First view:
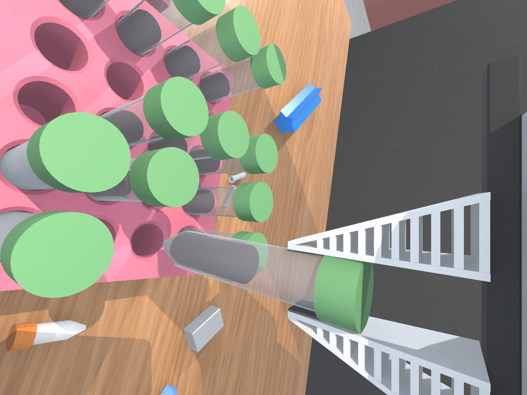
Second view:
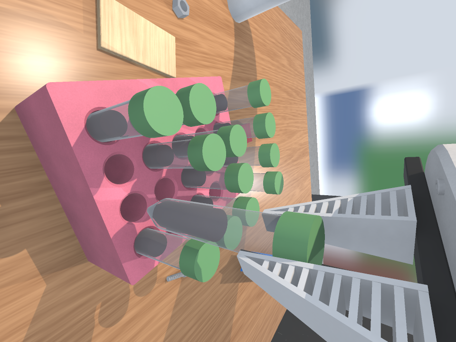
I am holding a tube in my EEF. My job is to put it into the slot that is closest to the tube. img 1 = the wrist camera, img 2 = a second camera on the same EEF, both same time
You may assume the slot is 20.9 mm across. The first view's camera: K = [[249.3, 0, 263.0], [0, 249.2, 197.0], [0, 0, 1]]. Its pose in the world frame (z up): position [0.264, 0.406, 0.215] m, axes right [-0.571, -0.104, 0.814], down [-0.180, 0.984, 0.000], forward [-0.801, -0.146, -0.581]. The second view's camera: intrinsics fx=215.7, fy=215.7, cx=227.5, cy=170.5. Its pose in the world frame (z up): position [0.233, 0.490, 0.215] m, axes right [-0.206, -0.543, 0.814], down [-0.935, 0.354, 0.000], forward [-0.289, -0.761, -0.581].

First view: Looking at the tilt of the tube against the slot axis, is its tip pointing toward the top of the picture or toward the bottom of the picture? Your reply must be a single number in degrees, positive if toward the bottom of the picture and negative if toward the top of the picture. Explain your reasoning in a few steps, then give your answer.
Tip at [166, 244]
50 mm back along its center line: [230, 260]
If it were straight, that would be at [231, 255]
The difference has a component of 4.2 px toward the bottom of the picture
At about 2.27 px/mm, that's 4.2 / 2.27 = 1.9 mm
Its tail end leans asin(1.9 / 50) = 2° that way, so its tip points toward the top of the picture
Answer: -2
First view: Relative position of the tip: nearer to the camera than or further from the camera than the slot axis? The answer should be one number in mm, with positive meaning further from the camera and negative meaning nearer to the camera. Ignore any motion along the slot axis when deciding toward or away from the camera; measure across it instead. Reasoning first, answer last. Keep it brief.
The first view: tip at [166, 244], slot at [149, 240]
The second view: tip at [150, 210], slot at [135, 207]
Let g be the gap along the axis, d the offset away from the first view's camera, and s the offset downward in the first view
s ≈ 0.1 mm
In the first view it looks 8.9 mm out along the axis: 0.52 g + 0.86 d = 8.9
In the second view it looks -0.1 mm across the axis (down is positive): 0.86 d + 0.5 s = -0.1
Solving: g = 17.4 mm, d = -0.2 mm
Answer: -0.2
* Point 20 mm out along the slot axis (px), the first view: [169, 244]
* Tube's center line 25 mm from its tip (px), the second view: [173, 215]
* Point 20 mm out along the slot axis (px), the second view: [152, 210]
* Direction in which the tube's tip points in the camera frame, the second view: [-0.79, -0.02, 0.61]
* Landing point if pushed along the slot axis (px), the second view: [135, 207]
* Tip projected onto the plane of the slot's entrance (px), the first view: [149, 240]
